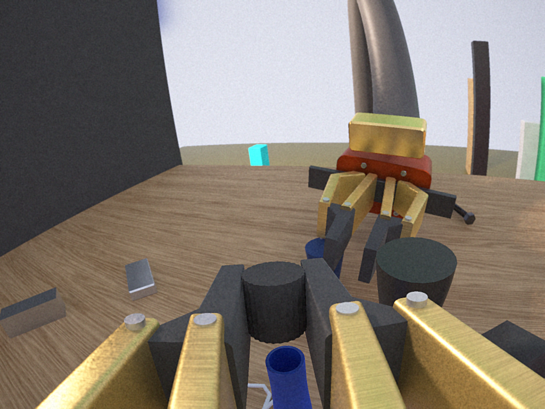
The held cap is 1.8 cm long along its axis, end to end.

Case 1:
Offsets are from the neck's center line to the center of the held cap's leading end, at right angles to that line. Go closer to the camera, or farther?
Closer.
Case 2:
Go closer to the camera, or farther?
Closer.
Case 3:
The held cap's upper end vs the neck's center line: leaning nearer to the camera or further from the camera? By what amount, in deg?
12 degrees further
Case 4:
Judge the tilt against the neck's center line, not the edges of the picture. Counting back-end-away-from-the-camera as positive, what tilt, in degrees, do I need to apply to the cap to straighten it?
-12 degrees
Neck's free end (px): [284, 359]
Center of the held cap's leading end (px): [277, 327]
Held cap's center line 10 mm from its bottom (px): [275, 298]
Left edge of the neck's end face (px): [265, 362]
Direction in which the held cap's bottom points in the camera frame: [0.07, 0.98, 0.17]
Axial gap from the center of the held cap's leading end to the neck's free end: 14.3 mm
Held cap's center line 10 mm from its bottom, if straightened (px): [273, 302]
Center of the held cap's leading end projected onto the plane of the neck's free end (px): [282, 356]
